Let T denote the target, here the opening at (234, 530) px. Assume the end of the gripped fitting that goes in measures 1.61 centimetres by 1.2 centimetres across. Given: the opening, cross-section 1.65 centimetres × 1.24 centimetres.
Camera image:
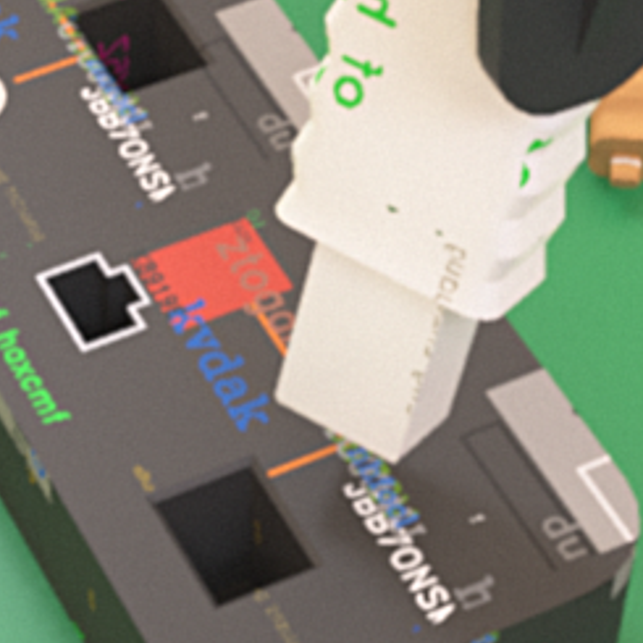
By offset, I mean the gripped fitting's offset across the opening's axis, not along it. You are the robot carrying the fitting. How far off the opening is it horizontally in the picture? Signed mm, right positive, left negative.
+13.9 mm
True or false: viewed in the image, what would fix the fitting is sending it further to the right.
False
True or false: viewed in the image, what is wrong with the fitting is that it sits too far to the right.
True
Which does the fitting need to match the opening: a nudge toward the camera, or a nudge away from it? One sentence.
It needs a nudge toward the camera.
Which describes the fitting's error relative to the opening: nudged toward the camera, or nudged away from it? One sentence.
It's nudged away from the camera.
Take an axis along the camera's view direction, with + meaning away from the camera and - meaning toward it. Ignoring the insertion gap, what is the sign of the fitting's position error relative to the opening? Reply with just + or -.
+
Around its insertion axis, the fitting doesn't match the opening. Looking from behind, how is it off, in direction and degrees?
Counter-clockwise by 30°
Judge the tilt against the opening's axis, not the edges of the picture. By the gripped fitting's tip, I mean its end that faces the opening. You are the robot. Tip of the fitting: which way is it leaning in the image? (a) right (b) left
b
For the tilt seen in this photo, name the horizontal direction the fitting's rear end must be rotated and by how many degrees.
Left, 12°
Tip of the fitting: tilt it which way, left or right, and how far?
12° to the right
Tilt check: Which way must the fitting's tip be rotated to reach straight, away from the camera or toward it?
The tip must be rotated 16° away from the camera.
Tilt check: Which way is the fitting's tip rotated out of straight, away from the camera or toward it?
The tip is rotated 16° toward the camera.
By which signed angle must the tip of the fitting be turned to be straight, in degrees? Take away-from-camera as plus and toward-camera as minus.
+16°
